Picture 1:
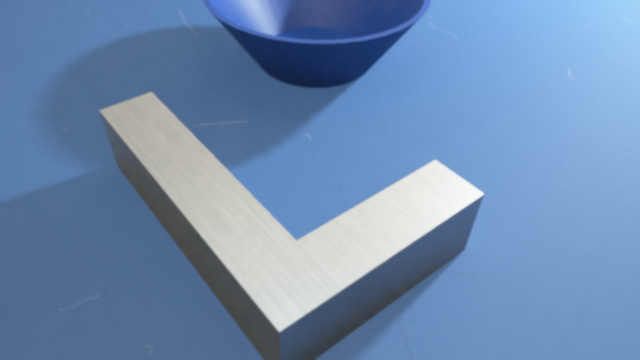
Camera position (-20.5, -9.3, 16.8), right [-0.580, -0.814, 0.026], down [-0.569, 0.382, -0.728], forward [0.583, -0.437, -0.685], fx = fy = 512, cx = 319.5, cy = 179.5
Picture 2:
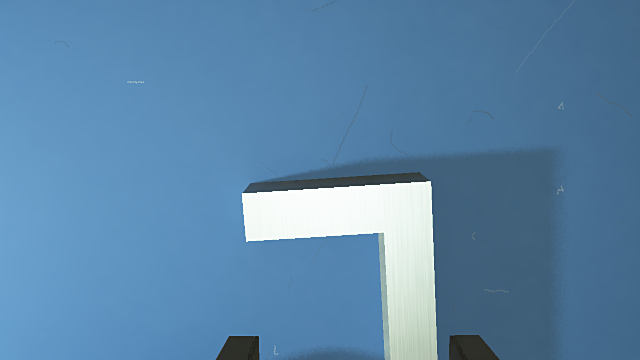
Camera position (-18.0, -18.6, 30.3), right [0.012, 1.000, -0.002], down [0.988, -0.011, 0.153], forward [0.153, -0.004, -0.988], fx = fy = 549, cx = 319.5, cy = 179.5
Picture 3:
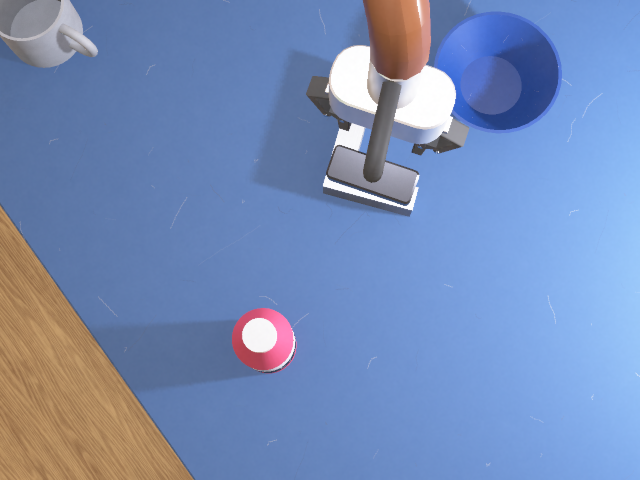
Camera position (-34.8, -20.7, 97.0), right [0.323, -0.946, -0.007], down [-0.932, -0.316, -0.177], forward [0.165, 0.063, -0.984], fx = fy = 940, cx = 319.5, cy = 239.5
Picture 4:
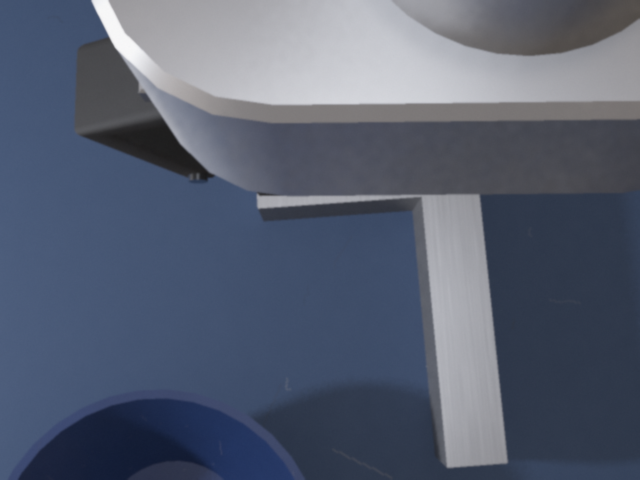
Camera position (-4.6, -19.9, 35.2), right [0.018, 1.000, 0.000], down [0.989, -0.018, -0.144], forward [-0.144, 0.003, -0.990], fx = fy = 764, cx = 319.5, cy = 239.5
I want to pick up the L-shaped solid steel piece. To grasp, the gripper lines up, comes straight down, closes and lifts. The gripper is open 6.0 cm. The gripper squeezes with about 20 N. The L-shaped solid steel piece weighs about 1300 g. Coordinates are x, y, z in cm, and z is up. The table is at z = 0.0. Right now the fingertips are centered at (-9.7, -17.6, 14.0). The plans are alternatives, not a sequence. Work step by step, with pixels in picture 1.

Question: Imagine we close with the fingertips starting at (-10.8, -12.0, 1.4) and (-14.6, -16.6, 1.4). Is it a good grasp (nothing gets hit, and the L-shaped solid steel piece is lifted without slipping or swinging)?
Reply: Open fingertips: (206, 314) and (383, 328)
Their height above the table: 1.4 cm
Way in: clear.
The fingers overlap it by 1.9 cm from their tips.
They meet a corner or a slope.
That's too steep for friction to hold.
Answer: No

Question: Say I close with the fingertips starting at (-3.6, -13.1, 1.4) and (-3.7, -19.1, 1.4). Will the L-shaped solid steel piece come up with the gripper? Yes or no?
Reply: Open fingertips: (155, 181) and (275, 135)
Their height above the table: 1.4 cm
Way in: a finger hits the L-shaped solid steel piece at (151, 158).
Answer: No

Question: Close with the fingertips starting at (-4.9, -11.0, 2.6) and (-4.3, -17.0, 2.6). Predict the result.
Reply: Open fingertips: (110, 199) and (240, 137)
Their height above the table: 2.6 cm
Way in: clear.
The fingers overlap it by 0.7 cm from their tips.
Width at the pads: 2.5 cm
Once gripped, the pads press on it head-on.
Weight: about 1300 g
Center of mass: (266, 224), 4.4 cm horizontally from the middle of where it's gripped
That's more twist than the pads can resist.
Answer: It swings in the fingers, since they grip too far from its center of mass.

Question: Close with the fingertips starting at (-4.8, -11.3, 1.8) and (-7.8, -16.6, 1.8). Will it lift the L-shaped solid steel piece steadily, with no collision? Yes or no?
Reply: Open fingertips: (122, 210) and (273, 201)
Their height above the table: 1.8 cm
Way in: clear.
The fingers overlap it by 1.5 cm from their tips.
Width at the pads: 3.8 cm
Once gripped, the pads press on it about 30° from head-on.
Weight: about 1300 g
Center of mass: (266, 224), 2.8 cm horizontally from the middle of where it's gripped
That's more twist than the pads can resist.
Answer: No

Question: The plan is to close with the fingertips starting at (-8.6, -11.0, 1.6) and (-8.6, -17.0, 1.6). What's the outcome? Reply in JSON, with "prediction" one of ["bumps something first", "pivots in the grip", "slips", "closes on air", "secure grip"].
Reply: Open fingertips: (151, 281) and (293, 212)
Their height above the table: 1.6 cm
Way in: clear.
The fingers overlap it by 1.7 cm from their tips.
Width at the pads: 2.4 cm
Once gripped, the pads press on it head-on.
Weight: about 1300 g
Center of mass: (266, 224), 1.6 cm horizontally from the middle of where it's gripped
The pads can hold that.
Answer: {"prediction": "secure grip"}
